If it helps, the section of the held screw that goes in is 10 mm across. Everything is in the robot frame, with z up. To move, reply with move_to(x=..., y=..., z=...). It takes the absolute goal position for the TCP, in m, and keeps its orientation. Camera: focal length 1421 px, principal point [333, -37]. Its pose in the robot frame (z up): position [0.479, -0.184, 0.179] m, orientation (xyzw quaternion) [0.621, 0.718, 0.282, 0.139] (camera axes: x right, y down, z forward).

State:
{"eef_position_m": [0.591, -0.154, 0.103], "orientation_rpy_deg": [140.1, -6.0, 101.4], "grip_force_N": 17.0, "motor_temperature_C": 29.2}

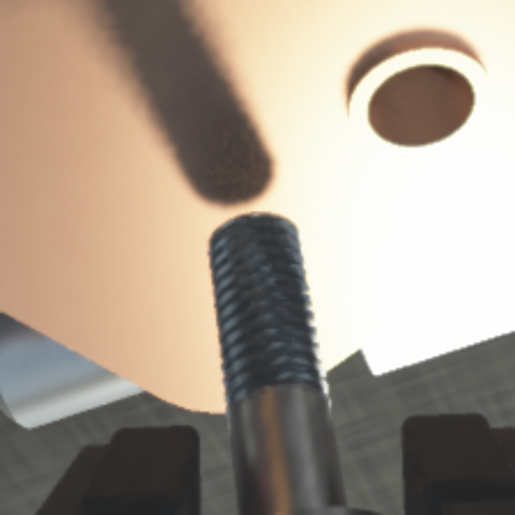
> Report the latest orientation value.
[140.1, -6.0, 101.4]
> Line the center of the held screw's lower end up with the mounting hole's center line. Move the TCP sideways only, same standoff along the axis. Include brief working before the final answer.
Now at [0.591, -0.154, 0.103]
Move by [-0.016, 0.015, 0.000]
x: 0.591 - 0.016 = 0.575
y: -0.154 + 0.015 = -0.139
z: 0.103 + 0.000 = 0.103
=> move_to(x=0.575, y=-0.139, z=0.103)
